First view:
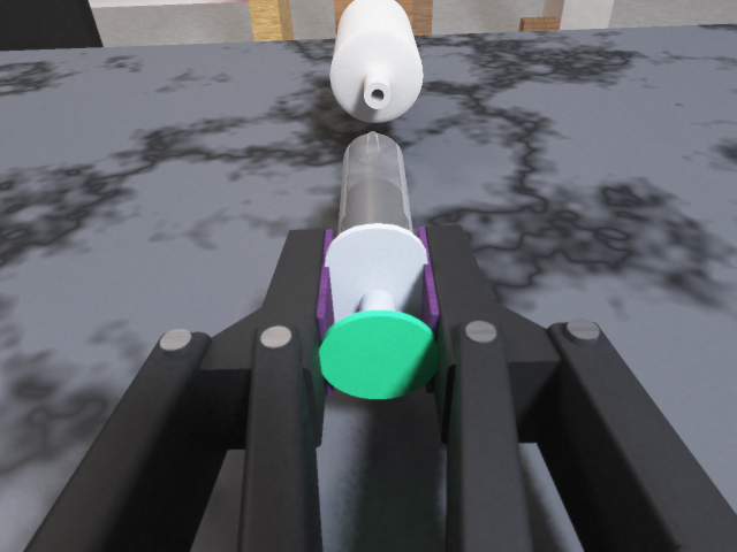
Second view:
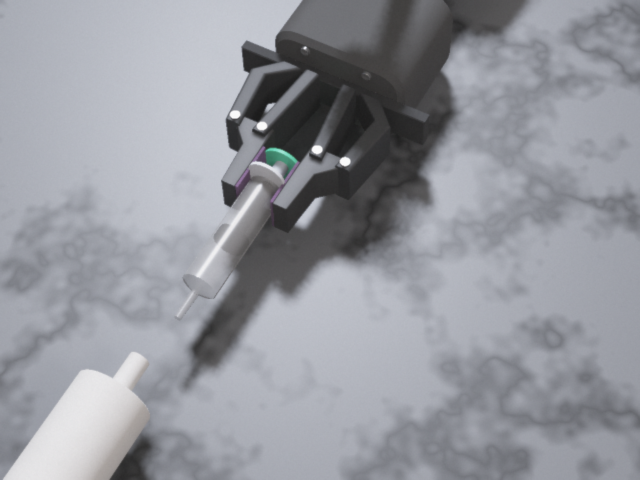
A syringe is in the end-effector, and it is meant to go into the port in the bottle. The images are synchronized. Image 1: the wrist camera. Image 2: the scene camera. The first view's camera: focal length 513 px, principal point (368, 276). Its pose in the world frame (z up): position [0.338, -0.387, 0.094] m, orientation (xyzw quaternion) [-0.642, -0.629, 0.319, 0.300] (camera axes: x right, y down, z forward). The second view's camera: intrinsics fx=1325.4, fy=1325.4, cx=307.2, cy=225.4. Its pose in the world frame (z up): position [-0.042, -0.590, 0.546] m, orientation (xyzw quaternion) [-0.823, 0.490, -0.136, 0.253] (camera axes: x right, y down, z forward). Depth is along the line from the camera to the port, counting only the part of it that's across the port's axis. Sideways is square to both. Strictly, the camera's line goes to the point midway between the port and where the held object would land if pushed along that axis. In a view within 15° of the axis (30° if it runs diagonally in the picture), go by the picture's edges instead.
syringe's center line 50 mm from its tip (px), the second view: (234, 235)
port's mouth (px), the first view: (377, 95)
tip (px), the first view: (372, 136)
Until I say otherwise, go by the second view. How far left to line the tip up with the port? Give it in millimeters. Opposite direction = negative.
3
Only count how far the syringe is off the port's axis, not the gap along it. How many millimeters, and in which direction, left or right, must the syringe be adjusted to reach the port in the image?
3 mm, left
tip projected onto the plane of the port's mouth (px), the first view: (371, 106)
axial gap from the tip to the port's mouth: 27 mm
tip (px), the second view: (177, 318)
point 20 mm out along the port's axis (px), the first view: (378, 116)
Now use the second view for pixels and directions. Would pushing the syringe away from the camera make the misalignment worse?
Yes
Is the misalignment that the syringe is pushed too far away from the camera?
Yes
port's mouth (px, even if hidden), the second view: (140, 358)
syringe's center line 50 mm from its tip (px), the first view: (374, 217)
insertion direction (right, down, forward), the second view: [-0.48, 0.74, -0.47]
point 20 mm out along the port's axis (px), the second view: (164, 323)
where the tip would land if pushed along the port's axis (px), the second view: (145, 365)
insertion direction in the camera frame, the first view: [0.00, -0.62, 0.79]
